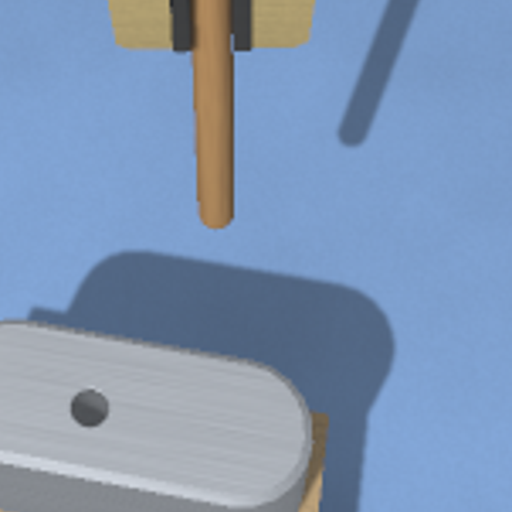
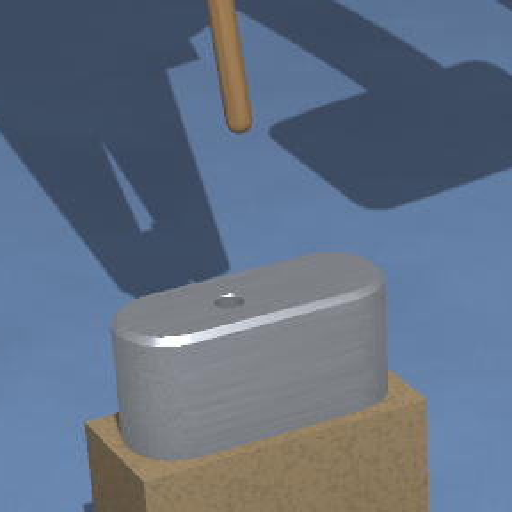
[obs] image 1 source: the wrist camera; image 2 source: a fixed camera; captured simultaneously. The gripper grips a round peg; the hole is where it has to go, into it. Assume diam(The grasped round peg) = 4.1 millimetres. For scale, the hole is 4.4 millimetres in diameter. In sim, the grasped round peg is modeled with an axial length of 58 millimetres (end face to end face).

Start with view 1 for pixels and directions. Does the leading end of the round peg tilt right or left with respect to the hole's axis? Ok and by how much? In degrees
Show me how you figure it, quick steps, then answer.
Leading end at [216, 220]
30 mm back along its center line: [212, 58]
If it were straight, that would be at [224, 87]
The difference has a component of 10.6 px left
At about 10.1 px/mm, that's 10.6 / 10.1 = 1.0 mm
Its rear end leans asin(1.0 / 30) = 2° that way, so its leading end points right
So: 2 degrees right

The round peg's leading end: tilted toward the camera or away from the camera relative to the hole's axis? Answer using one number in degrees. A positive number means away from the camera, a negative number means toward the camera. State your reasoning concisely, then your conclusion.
If it were straight, the round peg would be seen about 25° from end-on
It's seen about 32° from end-on
Its rear end leans 32 - 25 = 7° away from the camera, so its leading end points toward the camera
So: -7

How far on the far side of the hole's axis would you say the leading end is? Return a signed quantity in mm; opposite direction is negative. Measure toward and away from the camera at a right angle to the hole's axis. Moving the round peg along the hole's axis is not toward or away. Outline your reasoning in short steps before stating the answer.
View 1: leading end at [216, 220], hole at [89, 407]
View 2: leading end at [240, 133], hole at [229, 301]
Let g be the gap along the axis, d the offset away from view 1's camera, and s the offset to the right in view 1
s ≈ 14.6 mm
In view 1 it looks 18.5 mm out along the axis: 0.34 g + 0.94 d - 0.09 s = 18.5
In view 2 it looks 25.4 mm out along the axis: 0.9 g + 0.35 d + 0.25 s = 25.4
Solving: g = 18.6 mm, d = 14.4 mm
So: 14.4

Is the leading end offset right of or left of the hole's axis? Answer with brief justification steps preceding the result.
Leading end at [216, 220], hole at [89, 407]
Gap along the axis ≈ 18.3 mm
Pushed straight in, it lands at [212, 286]
Its miss has a component of 123.6 px right
Scale that way ≈ 8.48 px/mm
Offset = 123.6 / 8.48 = 14.6 mm
So: Right

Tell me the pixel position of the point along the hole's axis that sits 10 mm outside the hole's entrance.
[87, 375]

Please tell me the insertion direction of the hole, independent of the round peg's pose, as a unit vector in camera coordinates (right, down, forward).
[0.03, 0.60, 0.80]

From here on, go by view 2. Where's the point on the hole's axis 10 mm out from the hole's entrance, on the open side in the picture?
[225, 239]

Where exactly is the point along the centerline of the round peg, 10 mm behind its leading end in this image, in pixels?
[230, 69]

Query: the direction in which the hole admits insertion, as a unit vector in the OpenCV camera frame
[-0.01, 0.85, 0.52]

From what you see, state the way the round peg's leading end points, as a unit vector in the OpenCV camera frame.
[0.10, 0.88, 0.47]

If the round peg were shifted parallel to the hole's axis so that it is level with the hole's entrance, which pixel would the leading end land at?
[247, 243]

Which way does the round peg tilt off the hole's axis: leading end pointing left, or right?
Right

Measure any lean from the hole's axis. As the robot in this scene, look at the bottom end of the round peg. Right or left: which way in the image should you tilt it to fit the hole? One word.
left
